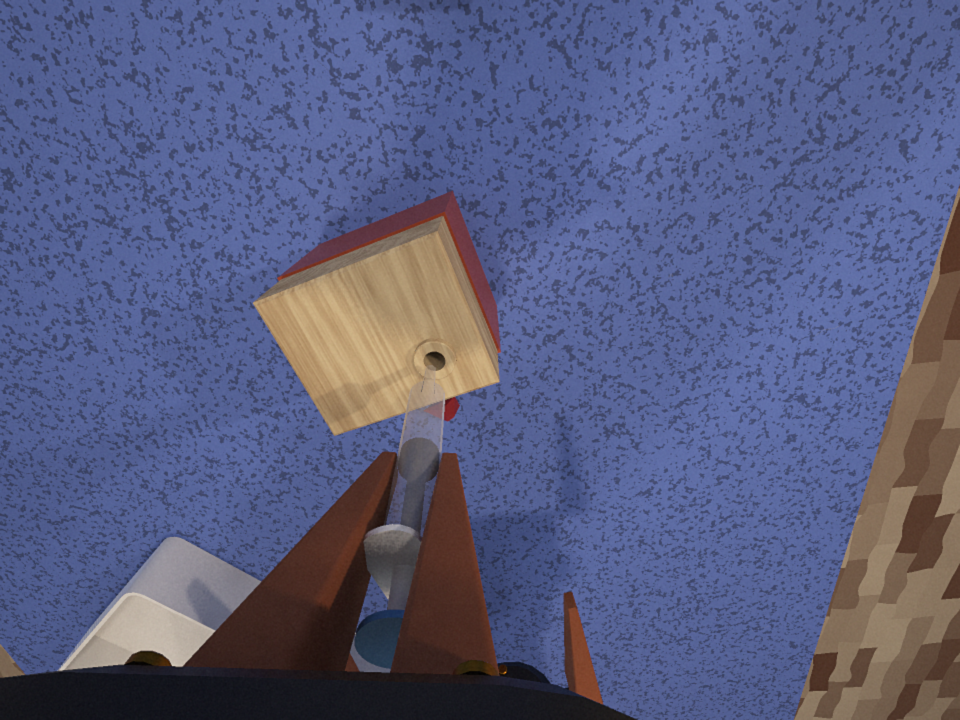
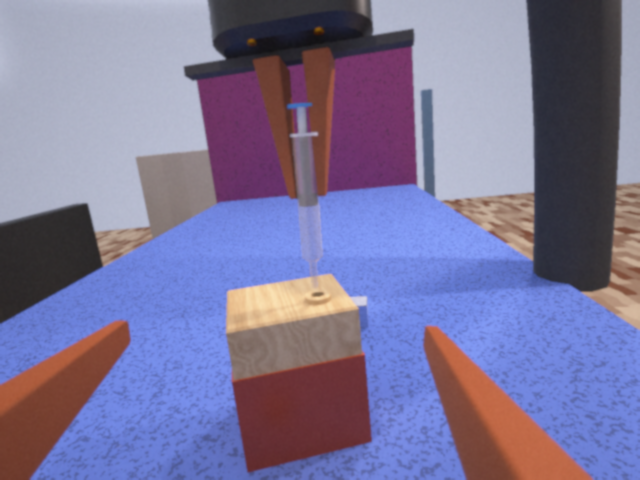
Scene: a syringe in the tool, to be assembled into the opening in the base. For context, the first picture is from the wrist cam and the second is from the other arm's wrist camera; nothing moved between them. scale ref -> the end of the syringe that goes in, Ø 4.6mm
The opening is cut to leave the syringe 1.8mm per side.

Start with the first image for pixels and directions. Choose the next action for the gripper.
It's lined up and straight, so push it straight in.
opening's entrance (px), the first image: (434, 361)
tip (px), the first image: (430, 369)
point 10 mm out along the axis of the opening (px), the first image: (432, 373)
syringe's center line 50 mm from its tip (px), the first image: (419, 454)
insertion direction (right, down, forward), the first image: [0.01, -0.44, 0.90]
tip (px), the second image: (314, 287)
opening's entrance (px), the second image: (317, 294)
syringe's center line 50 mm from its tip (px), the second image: (308, 204)
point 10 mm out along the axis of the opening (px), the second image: (315, 278)
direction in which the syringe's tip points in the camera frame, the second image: [0.07, 0.97, 0.25]
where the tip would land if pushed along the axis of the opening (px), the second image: (315, 295)
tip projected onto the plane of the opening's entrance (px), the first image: (431, 363)

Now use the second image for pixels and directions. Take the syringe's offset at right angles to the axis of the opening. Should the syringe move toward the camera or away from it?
away

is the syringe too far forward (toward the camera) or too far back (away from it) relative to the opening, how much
too far forward, 0.7 mm
